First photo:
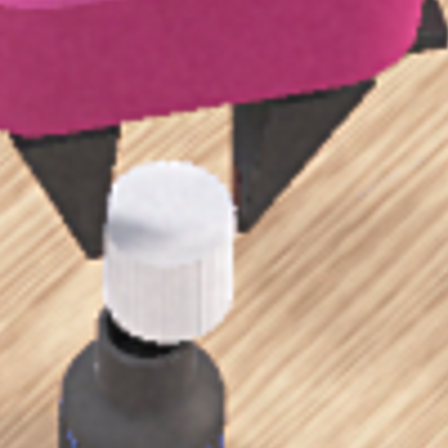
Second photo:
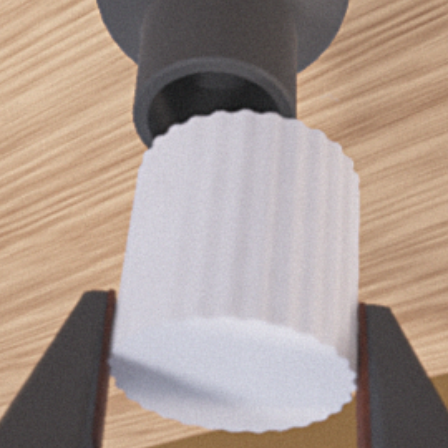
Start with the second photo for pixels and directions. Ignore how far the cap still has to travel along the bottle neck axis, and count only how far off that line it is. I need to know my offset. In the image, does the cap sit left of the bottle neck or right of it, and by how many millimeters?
Right of it, 5 mm
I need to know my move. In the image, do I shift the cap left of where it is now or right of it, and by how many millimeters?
Left of it, 5 mm
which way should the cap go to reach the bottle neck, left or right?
left
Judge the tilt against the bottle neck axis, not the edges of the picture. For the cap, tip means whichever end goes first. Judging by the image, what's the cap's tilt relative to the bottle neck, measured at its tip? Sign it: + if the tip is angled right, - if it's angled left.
2°
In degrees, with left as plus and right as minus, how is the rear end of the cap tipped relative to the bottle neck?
+2°
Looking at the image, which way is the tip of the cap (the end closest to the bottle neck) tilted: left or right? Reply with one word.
right
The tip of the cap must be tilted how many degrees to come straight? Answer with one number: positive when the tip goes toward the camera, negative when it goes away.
-2°
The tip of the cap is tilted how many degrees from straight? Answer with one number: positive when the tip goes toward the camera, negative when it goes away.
+2°
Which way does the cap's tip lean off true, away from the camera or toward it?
Toward
